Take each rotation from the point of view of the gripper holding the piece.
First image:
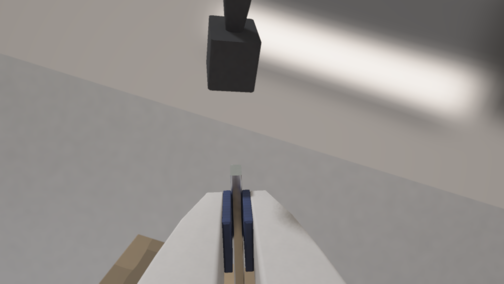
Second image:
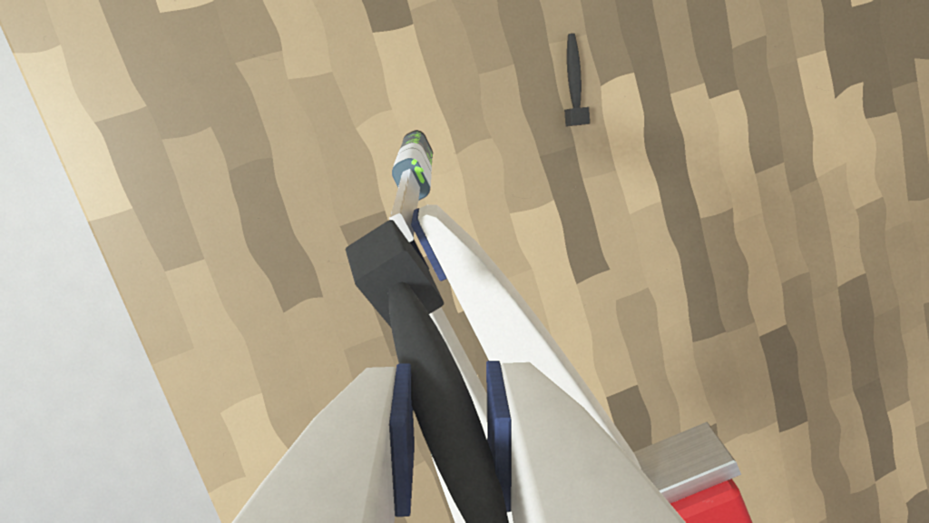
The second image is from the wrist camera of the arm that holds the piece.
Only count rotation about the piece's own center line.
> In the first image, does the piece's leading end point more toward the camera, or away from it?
away

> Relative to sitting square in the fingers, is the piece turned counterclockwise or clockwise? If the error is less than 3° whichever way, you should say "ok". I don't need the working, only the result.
counterclockwise
